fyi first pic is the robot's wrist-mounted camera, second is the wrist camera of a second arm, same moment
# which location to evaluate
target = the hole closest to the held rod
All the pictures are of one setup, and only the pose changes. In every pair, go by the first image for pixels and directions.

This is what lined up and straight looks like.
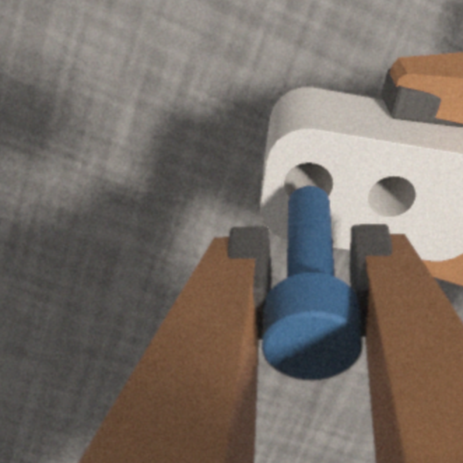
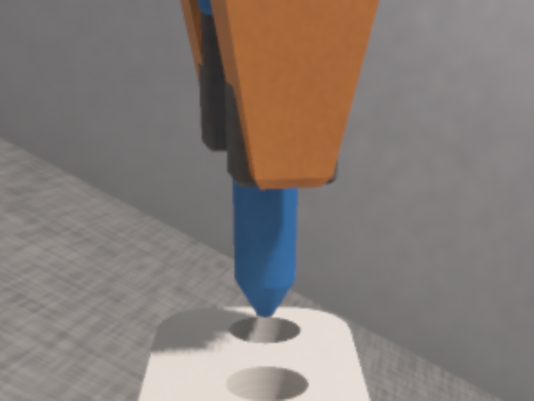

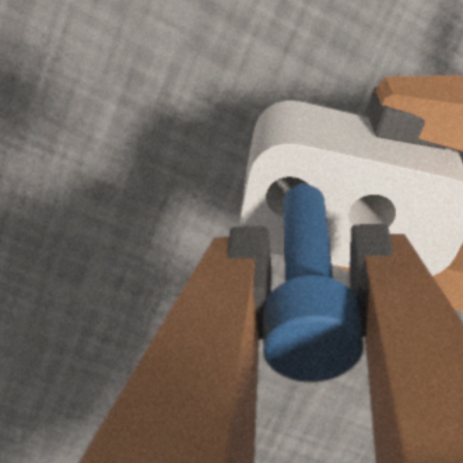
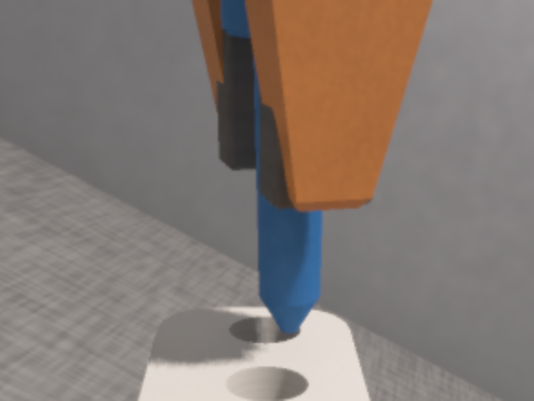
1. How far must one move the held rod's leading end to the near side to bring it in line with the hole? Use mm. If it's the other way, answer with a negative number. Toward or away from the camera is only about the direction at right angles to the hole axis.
-3
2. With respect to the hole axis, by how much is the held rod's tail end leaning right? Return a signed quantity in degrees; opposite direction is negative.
1.8
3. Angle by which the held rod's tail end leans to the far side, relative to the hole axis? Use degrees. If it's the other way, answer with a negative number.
1.5
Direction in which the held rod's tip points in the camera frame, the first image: [-0.07, -0.70, 0.71]

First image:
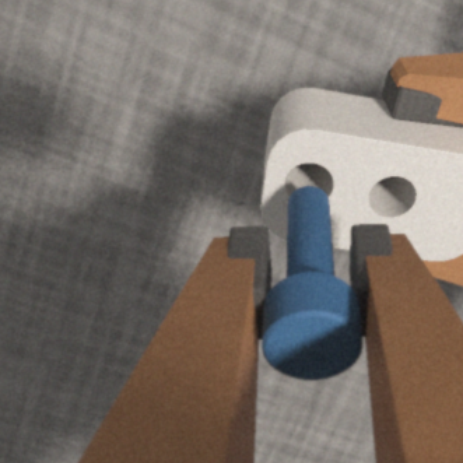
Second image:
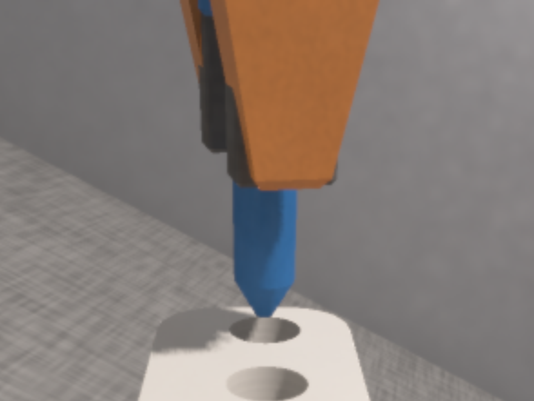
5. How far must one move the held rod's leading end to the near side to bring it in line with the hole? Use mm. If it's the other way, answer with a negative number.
0
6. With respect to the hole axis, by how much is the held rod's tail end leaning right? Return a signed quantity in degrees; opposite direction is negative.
0.2
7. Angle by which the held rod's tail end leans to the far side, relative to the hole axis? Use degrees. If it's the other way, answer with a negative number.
-0.3
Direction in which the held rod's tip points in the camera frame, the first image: [-0.04, -0.68, 0.73]

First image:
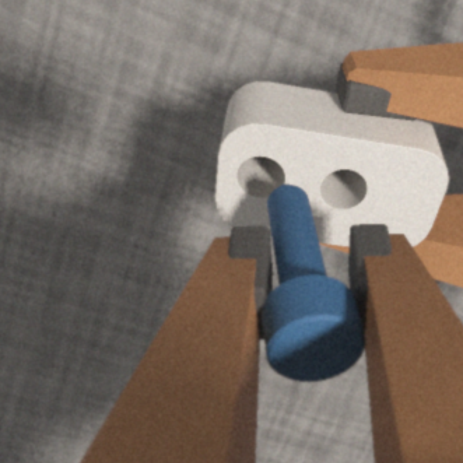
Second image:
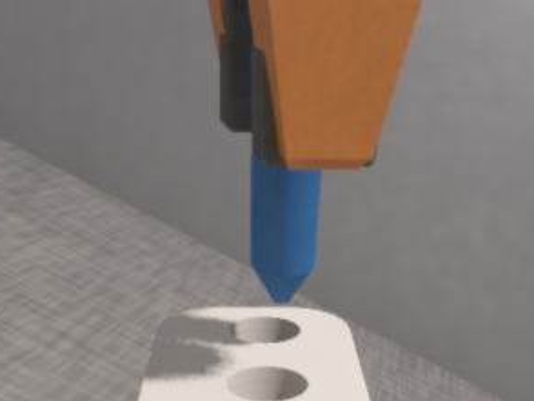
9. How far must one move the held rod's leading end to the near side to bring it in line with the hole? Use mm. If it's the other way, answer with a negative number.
-2
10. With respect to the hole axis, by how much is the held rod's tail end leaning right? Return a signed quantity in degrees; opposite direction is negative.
7.0
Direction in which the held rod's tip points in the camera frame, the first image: [-0.16, -0.70, 0.70]

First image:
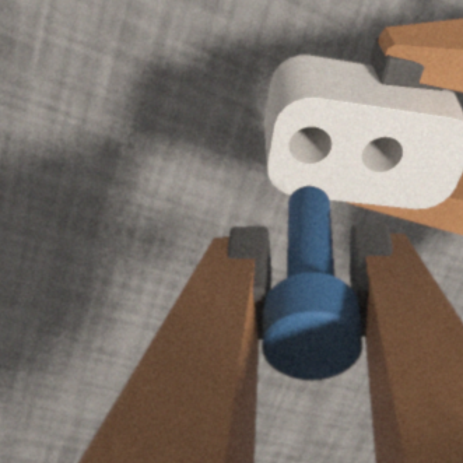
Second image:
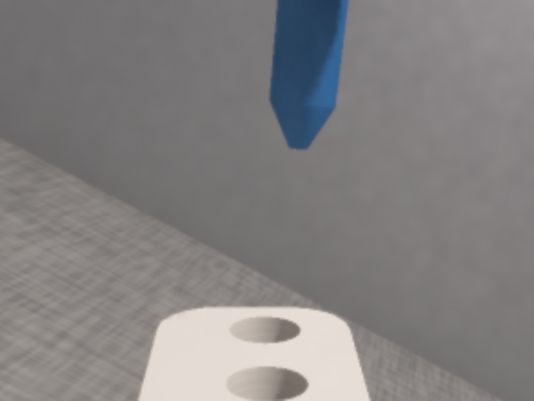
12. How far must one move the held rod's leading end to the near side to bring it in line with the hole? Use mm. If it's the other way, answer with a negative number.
-5
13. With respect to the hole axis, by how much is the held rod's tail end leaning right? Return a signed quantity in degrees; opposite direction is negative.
-3.4
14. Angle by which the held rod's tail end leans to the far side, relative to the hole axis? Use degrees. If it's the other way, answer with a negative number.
-6.6
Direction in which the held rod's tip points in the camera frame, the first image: [-0.04, -0.68, 0.73]
